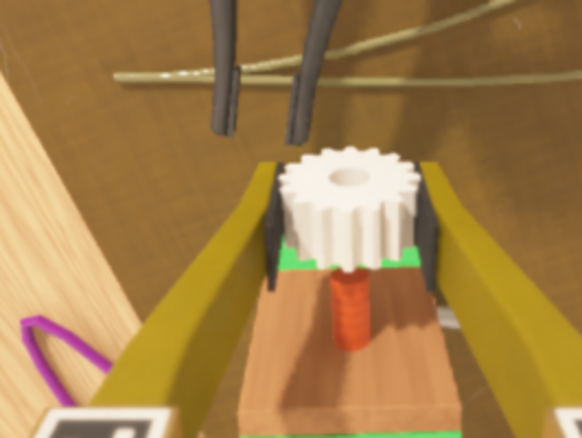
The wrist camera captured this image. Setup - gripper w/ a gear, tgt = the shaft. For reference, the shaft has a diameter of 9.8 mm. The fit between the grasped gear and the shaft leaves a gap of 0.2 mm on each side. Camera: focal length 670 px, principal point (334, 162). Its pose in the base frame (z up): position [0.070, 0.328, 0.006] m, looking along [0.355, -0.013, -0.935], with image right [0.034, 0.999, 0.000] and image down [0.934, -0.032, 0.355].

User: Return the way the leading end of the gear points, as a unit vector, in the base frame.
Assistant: [1.00, 0.00, -0.09]
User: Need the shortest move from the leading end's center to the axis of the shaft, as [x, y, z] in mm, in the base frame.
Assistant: [0.0, -0.5, 1.6]
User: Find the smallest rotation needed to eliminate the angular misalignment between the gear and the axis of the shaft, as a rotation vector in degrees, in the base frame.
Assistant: [0, -5, 0]
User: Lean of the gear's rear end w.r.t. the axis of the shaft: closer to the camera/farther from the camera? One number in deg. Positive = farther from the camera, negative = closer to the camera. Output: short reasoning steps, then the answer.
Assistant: Leading end at (350, 232)
10 mm back along its center line: (349, 197)
If it were straight, that would be at (349, 195)
The difference has a component of 1.5 px closer to the camera
At about 1.64 px/mm, that's 1.5 / 1.64 = 0.9 mm
Its rear end leans asin(0.9 / 10) = 5° that way, so its leading end points farther from the camera
Final answer: -5
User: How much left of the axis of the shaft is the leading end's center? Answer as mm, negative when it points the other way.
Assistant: -0.5
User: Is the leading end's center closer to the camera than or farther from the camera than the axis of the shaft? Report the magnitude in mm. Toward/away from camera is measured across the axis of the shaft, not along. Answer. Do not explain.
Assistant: 1.6 mm farther
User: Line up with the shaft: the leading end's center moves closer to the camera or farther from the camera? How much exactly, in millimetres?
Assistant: 1.6 mm closer
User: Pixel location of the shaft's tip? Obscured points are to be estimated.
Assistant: (349, 274)
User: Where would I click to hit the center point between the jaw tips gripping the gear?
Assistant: (348, 191)
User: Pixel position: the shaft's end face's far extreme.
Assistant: (349, 264)
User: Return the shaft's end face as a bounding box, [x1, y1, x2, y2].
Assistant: [330, 264, 368, 284]
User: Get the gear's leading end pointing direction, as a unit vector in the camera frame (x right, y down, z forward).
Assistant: [0.03, 0.90, 0.44]
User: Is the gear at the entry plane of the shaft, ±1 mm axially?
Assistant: no
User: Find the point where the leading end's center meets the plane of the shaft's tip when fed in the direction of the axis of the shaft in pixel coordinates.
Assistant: (351, 271)
